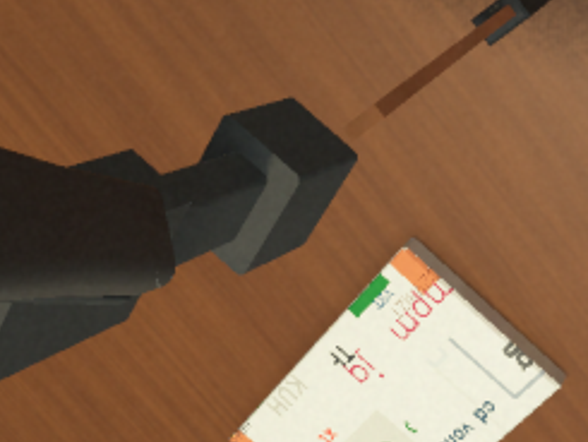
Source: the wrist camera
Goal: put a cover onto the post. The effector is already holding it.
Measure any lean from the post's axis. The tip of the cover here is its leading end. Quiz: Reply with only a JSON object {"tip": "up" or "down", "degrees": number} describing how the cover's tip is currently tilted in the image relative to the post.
{"tip": "down", "degrees": 7.1}
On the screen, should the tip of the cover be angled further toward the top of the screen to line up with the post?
Yes
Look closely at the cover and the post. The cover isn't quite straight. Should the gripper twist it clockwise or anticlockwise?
clockwise
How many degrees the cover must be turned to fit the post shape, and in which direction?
18.9° clockwise
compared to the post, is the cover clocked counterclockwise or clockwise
counterclockwise
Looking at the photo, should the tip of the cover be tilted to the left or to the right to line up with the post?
To the left.
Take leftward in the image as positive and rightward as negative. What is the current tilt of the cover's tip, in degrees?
-5.8°
